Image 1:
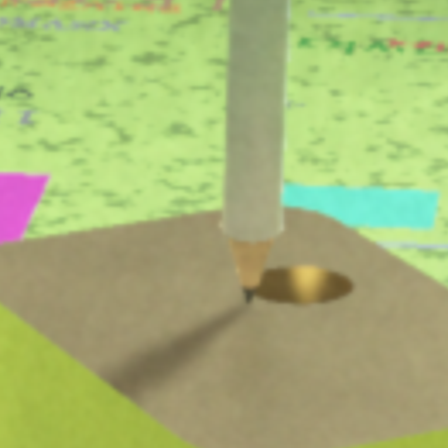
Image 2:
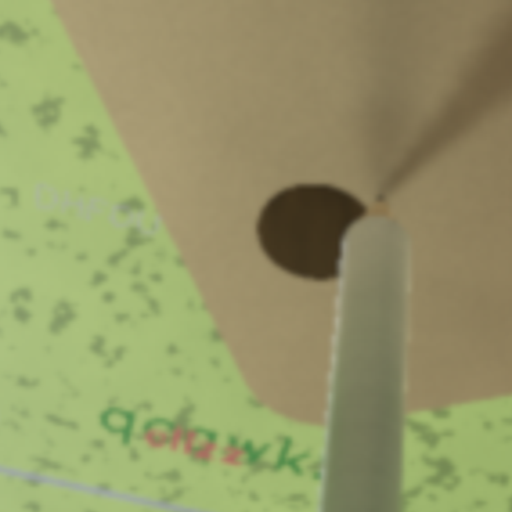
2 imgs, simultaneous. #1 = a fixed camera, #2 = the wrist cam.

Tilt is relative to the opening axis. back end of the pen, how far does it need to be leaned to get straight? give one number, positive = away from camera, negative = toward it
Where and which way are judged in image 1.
+9°
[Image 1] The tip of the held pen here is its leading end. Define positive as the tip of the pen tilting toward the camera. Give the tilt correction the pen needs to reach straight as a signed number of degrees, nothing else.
9
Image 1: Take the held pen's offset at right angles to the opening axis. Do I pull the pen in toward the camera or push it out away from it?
Push it out away from the camera, 6.8 mm.
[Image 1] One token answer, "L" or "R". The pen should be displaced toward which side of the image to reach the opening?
R
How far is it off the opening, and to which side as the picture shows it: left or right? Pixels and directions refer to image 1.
6.4 mm to the left
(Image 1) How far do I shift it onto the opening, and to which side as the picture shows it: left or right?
6.4 mm to the right
